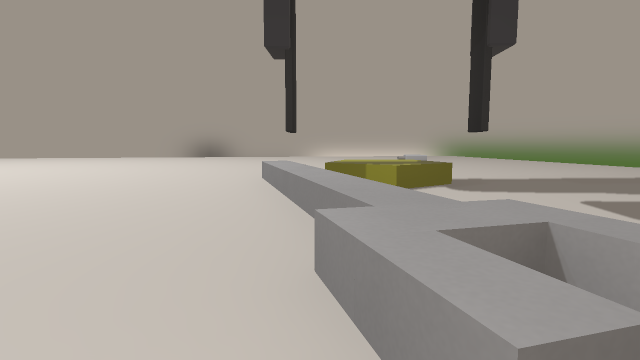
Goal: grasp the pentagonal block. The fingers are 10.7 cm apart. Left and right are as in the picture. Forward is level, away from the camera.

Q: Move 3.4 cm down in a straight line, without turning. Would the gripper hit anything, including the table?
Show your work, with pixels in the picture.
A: Path of the gripper's tip: [383, 132] to [382, 187]
Height above the table: 3.1 cm to -0.3 cm
After 2.1 cm, a finger hits the wrench at [295, 164].
Answer: Yes
